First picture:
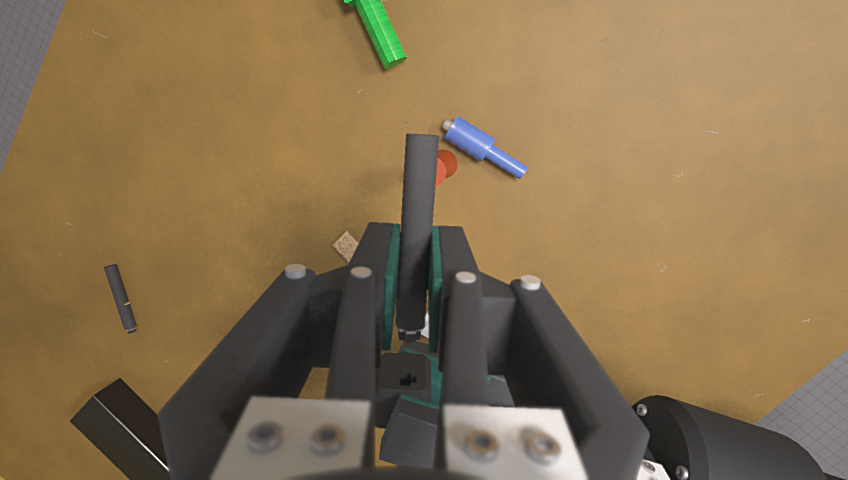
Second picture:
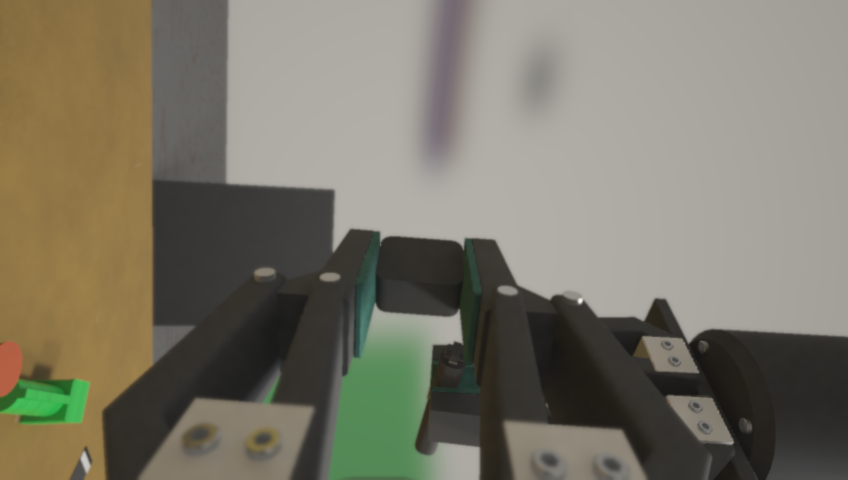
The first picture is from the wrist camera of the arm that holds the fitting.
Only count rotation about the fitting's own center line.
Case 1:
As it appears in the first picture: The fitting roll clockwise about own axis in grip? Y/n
No

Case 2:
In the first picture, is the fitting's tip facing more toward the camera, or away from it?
Away

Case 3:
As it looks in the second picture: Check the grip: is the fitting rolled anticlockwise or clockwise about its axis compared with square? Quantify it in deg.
Clockwise, 10.2°

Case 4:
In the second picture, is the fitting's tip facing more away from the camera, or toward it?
Toward
